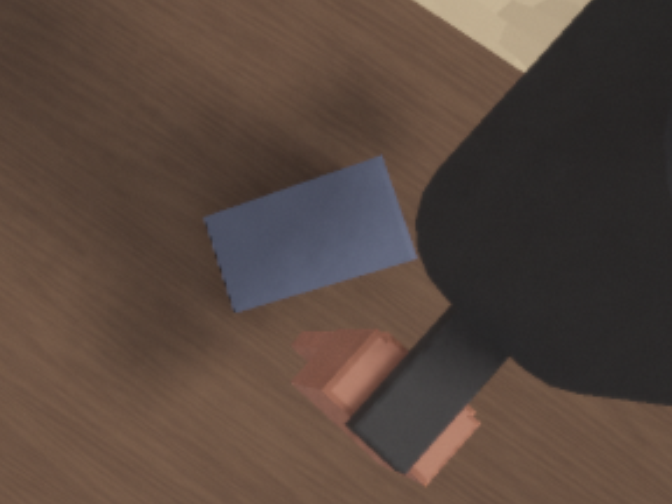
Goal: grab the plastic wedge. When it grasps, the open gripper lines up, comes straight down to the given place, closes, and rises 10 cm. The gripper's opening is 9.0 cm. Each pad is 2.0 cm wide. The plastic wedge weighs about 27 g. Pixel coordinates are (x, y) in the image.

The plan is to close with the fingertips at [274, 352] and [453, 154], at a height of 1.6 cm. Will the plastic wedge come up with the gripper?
No.
